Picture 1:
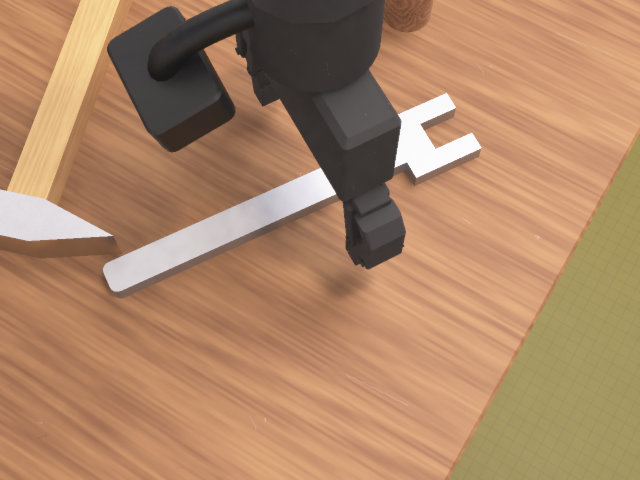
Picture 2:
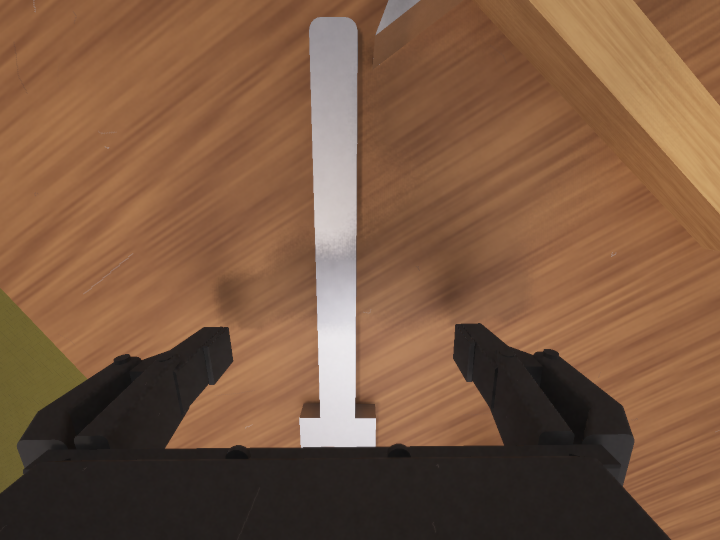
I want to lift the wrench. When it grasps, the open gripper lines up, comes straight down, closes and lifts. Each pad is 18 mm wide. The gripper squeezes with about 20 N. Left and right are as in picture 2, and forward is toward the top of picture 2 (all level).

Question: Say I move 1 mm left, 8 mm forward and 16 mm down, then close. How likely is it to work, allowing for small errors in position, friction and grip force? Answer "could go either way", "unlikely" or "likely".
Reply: could go either way

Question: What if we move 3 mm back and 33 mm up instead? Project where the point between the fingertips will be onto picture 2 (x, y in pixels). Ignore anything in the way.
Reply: (336, 397)

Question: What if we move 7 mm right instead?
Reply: (356, 342)
